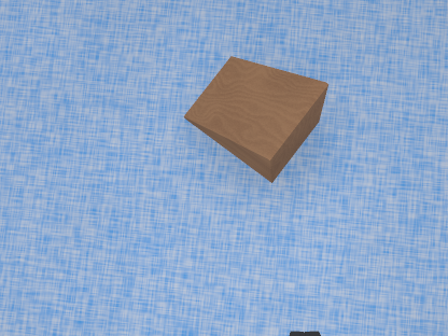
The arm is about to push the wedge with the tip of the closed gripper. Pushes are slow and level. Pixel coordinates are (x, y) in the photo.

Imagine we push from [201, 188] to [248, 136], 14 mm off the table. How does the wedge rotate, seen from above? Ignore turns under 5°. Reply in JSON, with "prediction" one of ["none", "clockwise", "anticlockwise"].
{"prediction": "none"}
